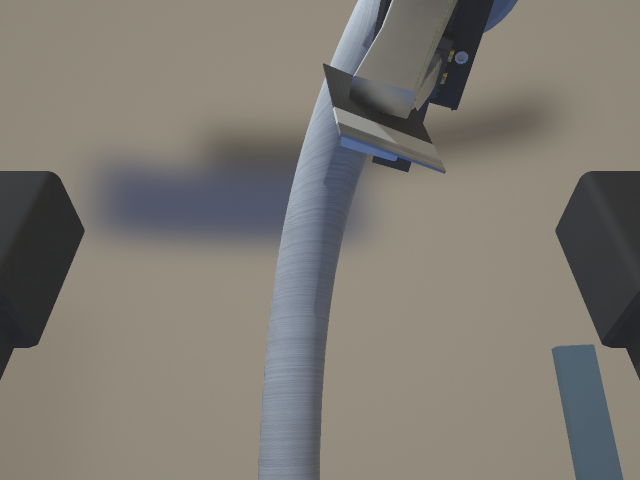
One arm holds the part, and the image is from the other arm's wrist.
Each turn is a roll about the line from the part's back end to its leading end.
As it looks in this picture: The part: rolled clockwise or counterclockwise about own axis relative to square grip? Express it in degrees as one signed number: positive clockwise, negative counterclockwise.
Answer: +18.0

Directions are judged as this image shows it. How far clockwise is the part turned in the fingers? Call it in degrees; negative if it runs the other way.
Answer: +18.0

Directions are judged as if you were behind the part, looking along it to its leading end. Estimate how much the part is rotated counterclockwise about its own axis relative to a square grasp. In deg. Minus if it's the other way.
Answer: +18.0
